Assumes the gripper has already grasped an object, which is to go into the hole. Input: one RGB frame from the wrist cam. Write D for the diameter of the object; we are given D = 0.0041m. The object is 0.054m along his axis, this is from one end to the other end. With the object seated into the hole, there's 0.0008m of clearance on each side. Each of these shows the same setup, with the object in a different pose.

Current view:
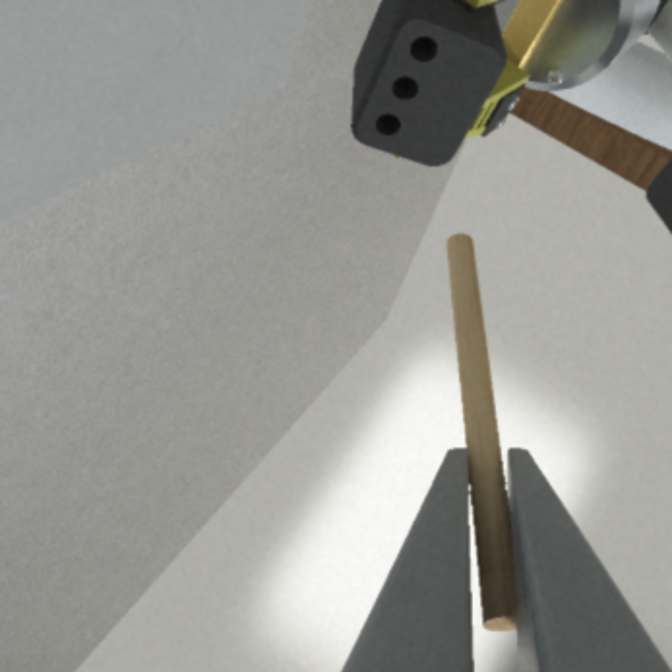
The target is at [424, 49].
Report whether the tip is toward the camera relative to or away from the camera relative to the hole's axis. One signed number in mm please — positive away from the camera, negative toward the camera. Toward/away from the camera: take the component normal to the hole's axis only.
1

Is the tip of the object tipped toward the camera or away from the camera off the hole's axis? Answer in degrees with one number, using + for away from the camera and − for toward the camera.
0

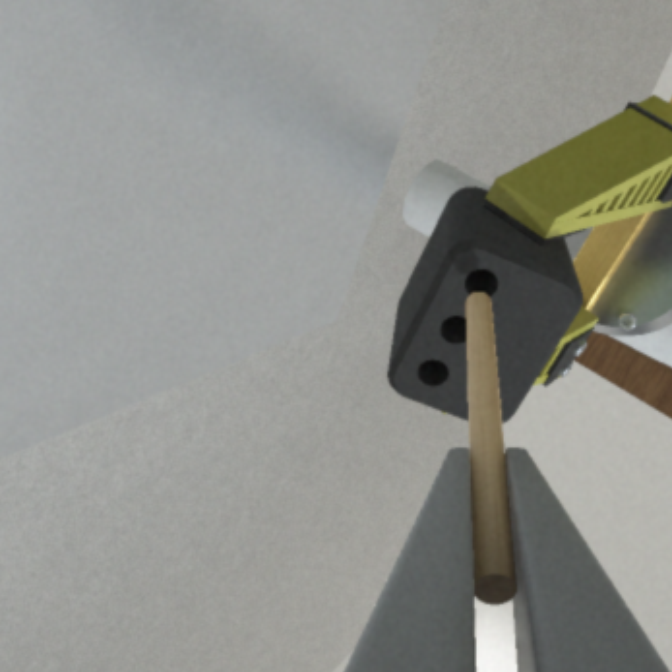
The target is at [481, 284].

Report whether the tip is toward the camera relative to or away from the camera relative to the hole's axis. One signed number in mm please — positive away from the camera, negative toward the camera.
0

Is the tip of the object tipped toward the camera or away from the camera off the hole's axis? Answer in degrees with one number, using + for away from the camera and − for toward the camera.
0

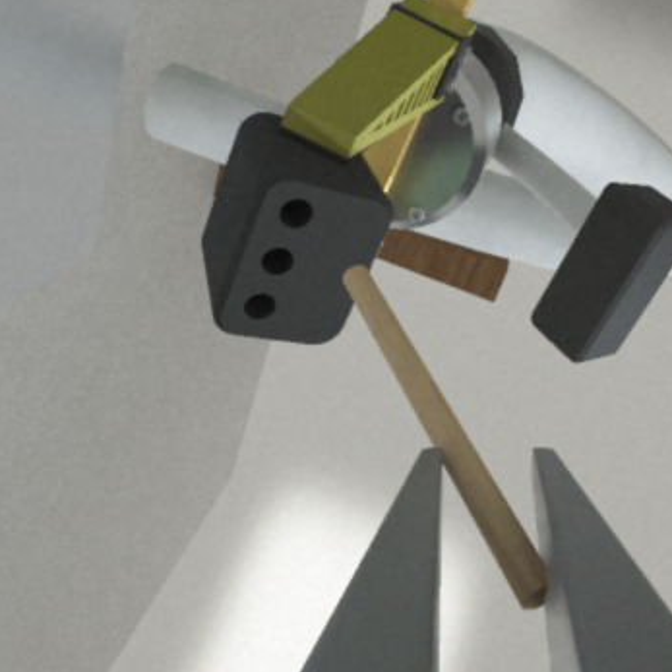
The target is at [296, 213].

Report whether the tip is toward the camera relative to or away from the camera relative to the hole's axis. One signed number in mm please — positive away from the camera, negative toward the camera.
1

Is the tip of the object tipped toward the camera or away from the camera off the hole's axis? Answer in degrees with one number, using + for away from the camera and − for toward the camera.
-4

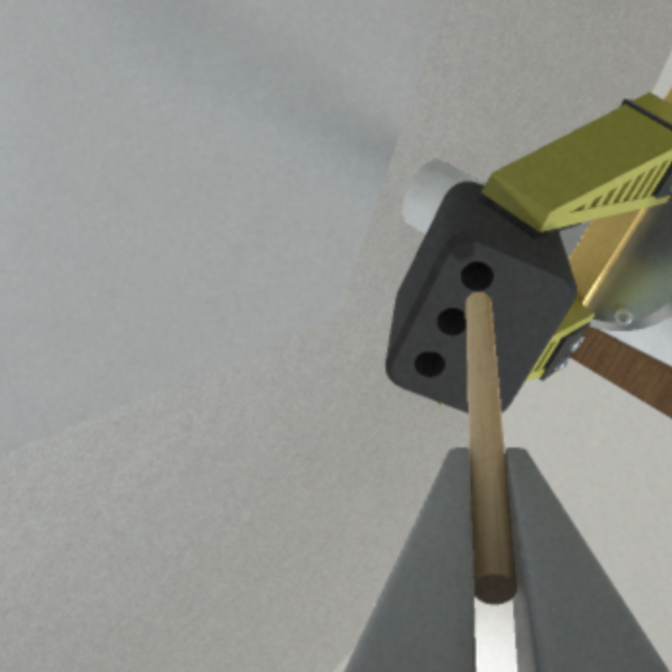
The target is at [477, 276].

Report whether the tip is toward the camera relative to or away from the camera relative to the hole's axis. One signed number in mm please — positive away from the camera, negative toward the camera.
0

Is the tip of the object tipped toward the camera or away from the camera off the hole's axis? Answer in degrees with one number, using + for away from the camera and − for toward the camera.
0

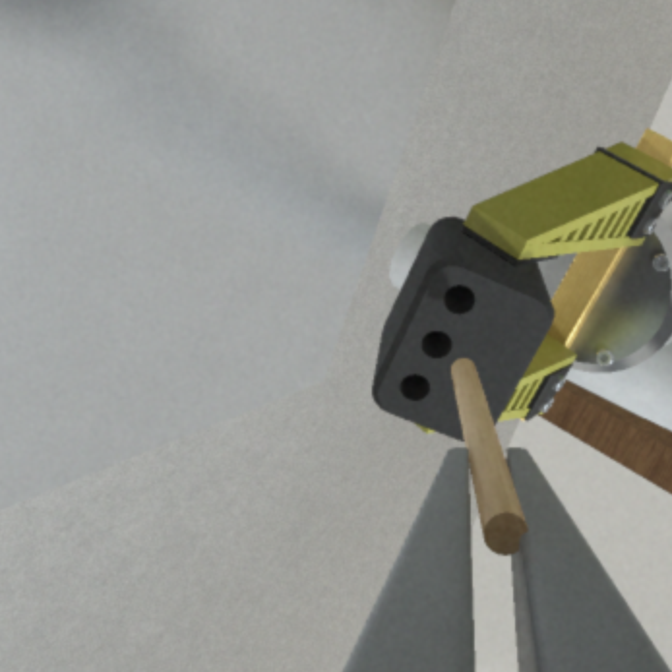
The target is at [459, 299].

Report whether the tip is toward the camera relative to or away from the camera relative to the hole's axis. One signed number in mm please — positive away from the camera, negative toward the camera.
6

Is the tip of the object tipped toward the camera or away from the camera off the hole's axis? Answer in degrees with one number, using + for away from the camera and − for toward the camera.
13

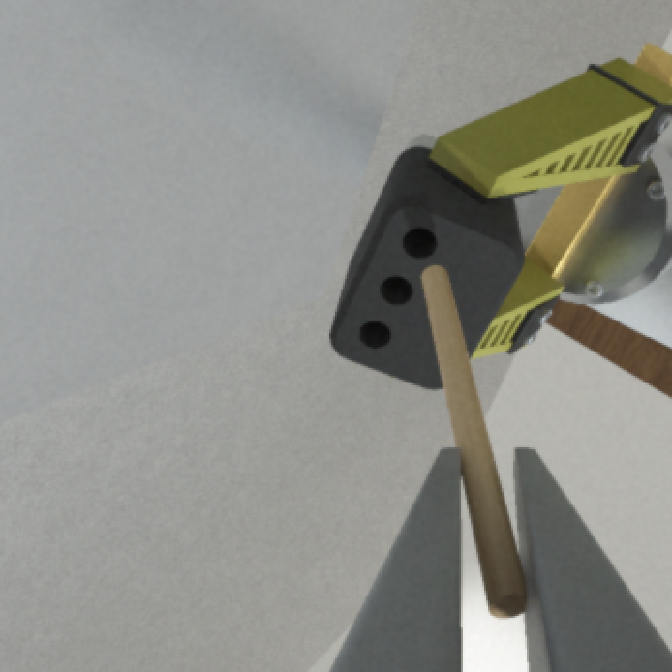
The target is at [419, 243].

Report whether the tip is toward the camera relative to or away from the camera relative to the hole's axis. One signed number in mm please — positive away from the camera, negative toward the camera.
1

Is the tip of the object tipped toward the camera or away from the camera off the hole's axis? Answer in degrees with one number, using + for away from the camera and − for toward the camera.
-6

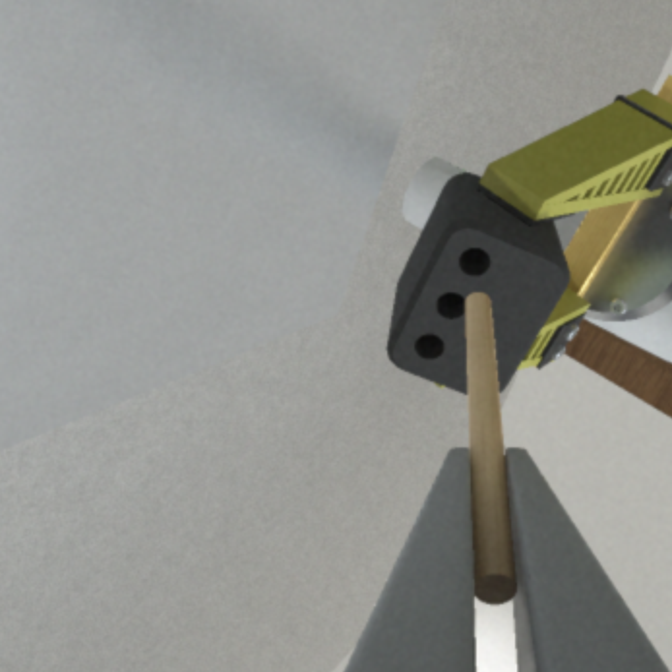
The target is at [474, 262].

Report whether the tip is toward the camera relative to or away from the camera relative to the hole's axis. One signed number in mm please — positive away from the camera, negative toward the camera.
0

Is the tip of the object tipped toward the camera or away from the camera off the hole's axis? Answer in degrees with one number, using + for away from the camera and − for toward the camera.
0
